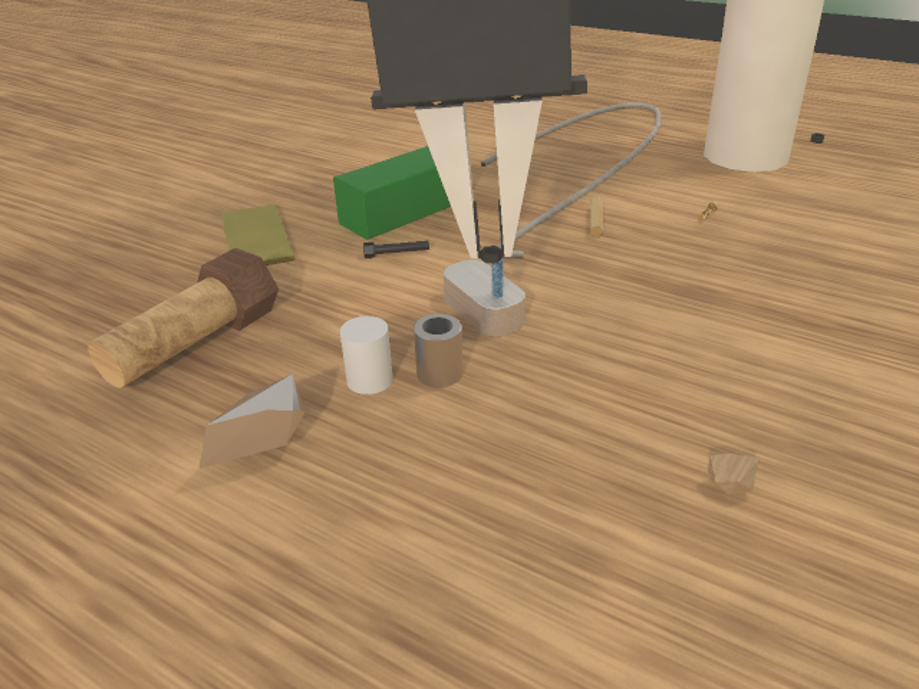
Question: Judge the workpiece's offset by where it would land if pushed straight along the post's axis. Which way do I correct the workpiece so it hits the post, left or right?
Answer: right

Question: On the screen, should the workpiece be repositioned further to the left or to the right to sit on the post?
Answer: It should be repositioned further to the right.
